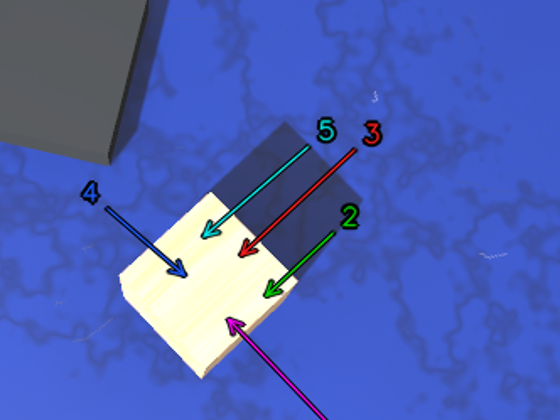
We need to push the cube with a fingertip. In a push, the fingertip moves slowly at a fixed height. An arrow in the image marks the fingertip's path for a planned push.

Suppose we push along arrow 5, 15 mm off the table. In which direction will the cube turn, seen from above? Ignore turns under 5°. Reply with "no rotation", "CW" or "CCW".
CCW
